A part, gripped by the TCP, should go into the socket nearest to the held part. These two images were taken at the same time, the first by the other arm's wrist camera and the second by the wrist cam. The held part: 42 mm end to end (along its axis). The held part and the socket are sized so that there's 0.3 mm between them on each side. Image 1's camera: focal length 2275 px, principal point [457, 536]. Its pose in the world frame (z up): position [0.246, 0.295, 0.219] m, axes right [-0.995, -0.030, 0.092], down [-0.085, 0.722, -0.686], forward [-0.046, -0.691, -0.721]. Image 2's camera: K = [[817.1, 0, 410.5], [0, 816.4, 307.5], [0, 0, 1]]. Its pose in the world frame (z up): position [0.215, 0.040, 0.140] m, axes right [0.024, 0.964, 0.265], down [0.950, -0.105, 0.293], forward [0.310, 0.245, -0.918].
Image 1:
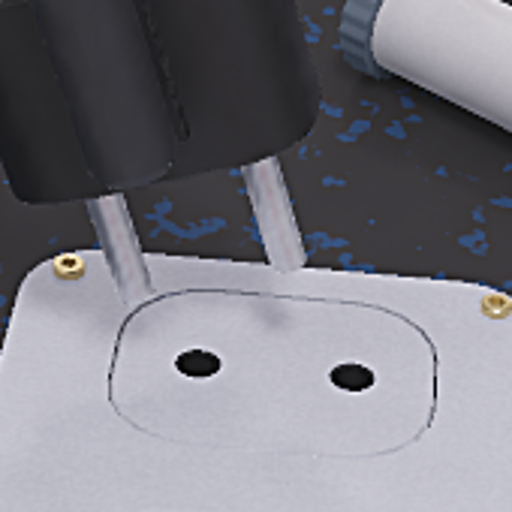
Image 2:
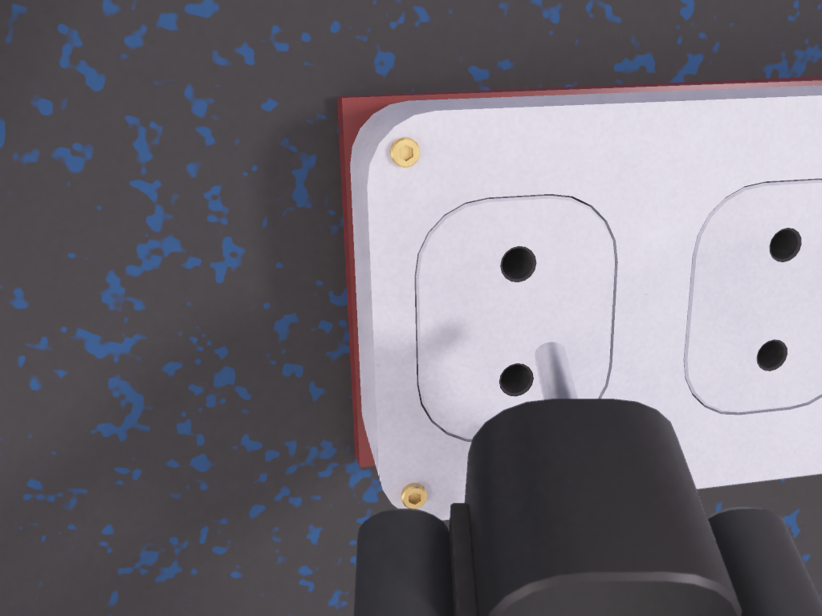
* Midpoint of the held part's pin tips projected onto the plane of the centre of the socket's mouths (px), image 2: [516, 370]
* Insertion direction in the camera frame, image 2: [-0.18, -0.30, 0.94]
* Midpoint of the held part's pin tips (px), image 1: [214, 282]
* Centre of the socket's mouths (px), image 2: [517, 323]
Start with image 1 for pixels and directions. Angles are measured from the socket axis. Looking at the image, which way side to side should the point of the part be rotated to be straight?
Left
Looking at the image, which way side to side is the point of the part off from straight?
Right
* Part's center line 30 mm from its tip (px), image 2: [579, 584]
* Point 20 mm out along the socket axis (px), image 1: [282, 235]
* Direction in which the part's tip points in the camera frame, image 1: [0.23, 0.83, 0.50]
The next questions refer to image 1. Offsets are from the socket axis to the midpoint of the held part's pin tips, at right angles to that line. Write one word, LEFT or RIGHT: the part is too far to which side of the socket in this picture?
LEFT
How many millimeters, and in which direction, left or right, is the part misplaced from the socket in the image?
7.8 mm, left
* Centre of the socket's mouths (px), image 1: [275, 370]
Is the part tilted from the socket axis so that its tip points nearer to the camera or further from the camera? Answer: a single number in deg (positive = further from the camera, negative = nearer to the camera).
-11
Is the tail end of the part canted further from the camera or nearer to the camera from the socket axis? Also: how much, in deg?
Further, 11°
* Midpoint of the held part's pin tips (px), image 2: [542, 402]
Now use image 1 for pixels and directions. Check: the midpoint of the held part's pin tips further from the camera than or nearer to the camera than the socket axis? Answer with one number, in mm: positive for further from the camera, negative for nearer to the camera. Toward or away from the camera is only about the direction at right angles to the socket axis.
0.5
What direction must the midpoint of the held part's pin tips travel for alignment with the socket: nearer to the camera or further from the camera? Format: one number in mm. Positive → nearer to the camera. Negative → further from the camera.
0.5
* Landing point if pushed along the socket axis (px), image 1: [211, 365]
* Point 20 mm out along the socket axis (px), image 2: [562, 371]
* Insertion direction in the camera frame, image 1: [-0.09, 0.75, 0.66]
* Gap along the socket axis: 12.3 mm
